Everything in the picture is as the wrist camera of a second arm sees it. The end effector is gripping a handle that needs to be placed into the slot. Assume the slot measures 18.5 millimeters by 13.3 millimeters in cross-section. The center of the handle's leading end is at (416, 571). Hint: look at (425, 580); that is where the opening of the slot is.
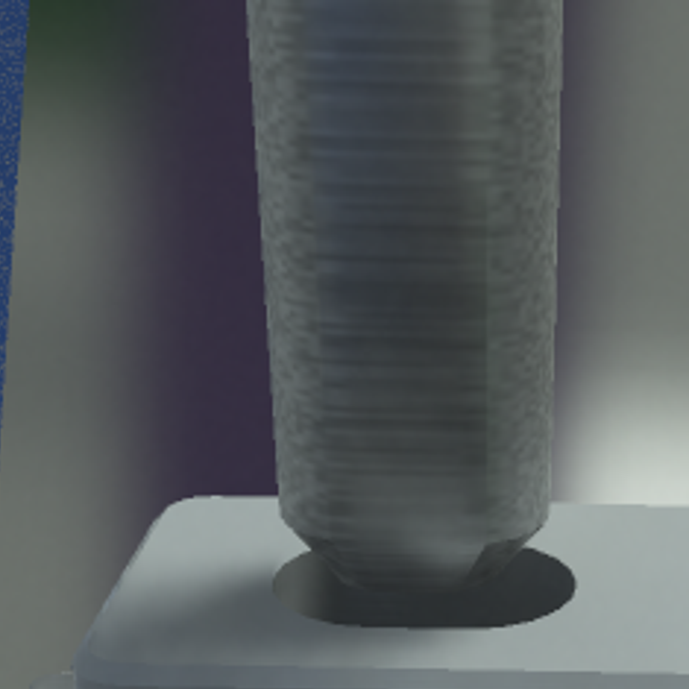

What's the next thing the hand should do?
It's lined up and straight, so slide it straight in.
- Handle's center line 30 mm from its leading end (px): (405, 30)
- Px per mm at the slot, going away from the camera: 6.7
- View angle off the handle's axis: 66 degrees
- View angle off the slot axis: 66 degrees
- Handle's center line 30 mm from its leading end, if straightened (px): (405, 30)
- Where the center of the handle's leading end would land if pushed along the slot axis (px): (416, 585)
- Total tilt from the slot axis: 0 degrees
